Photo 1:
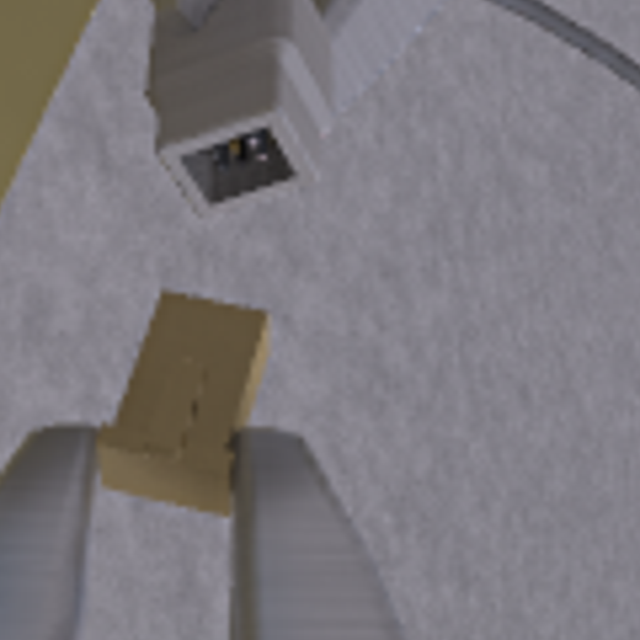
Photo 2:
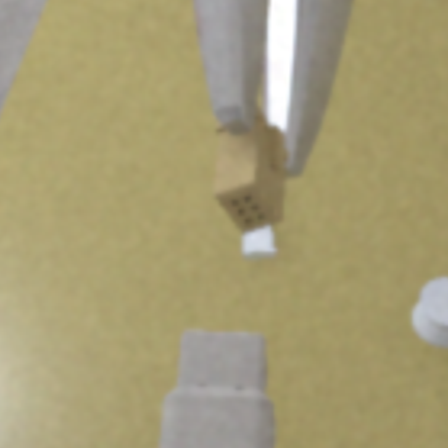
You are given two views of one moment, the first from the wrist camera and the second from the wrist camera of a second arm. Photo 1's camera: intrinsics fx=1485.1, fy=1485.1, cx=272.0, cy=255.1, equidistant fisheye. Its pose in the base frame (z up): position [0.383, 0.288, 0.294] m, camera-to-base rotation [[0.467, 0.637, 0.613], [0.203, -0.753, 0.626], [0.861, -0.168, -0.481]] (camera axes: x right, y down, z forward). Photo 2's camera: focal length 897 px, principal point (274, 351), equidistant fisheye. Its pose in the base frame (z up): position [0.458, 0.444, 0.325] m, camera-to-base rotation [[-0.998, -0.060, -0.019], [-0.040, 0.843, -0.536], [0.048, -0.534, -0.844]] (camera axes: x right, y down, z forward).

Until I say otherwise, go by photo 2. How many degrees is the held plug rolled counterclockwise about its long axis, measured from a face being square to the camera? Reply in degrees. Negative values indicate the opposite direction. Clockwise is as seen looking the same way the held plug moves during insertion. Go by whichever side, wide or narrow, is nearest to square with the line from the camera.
-30.4

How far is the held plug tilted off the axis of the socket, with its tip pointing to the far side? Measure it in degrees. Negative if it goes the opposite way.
-15.8

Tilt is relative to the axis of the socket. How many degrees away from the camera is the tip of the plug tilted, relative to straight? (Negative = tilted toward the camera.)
-15.8°

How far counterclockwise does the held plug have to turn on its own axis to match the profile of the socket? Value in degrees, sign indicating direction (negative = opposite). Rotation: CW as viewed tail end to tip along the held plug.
25.9

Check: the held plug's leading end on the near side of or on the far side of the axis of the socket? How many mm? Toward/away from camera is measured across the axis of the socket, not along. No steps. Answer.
0 mm
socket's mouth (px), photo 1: (238, 166)
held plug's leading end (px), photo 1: (216, 321)
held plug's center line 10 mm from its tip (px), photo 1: (183, 421)
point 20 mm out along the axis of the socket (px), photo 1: (232, 322)
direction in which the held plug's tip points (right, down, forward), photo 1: [0.24, -0.77, 0.59]
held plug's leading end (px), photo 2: (248, 210)
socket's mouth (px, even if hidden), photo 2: (226, 348)
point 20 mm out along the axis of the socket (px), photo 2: (236, 213)
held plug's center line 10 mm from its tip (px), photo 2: (251, 162)
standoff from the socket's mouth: 21 mm
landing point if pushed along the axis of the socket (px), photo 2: (239, 350)
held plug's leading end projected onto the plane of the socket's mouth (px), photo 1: (224, 157)

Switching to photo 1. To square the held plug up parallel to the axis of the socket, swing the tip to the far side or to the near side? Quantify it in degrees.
8.7° to the far side

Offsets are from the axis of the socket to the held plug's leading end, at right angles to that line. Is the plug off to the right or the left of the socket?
It's off to the left.

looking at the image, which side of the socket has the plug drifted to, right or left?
left
